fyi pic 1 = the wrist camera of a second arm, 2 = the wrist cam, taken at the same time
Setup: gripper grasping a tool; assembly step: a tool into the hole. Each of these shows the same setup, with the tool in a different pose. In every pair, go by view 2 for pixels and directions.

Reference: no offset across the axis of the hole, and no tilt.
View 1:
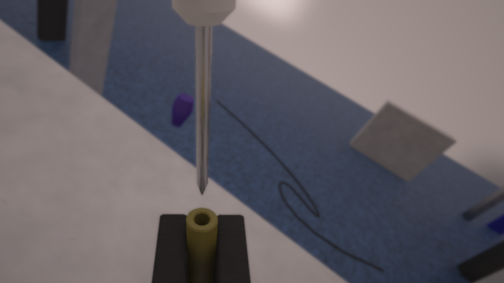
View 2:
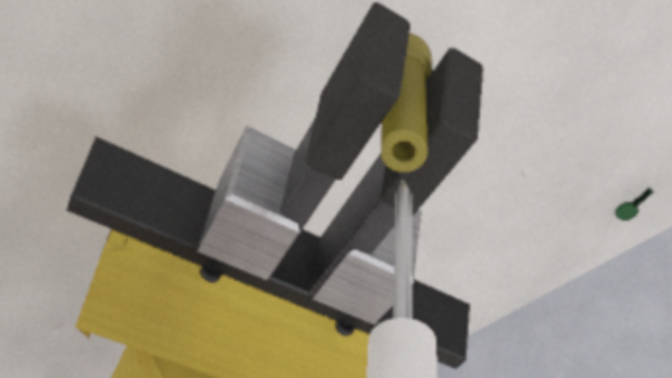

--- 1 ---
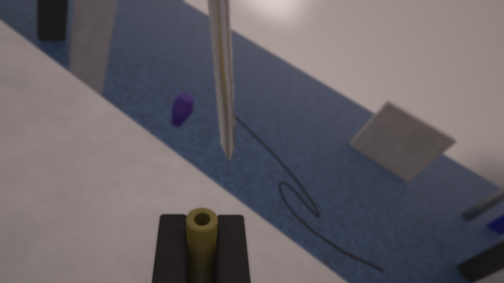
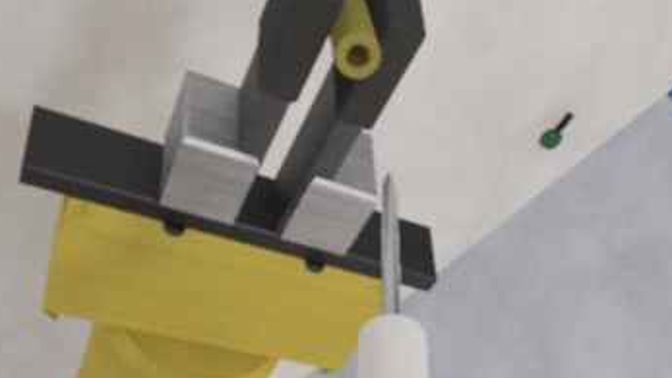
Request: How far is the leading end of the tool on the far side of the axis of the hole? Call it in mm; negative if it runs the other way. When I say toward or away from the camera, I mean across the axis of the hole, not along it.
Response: 8.1
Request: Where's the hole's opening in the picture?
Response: [358, 57]
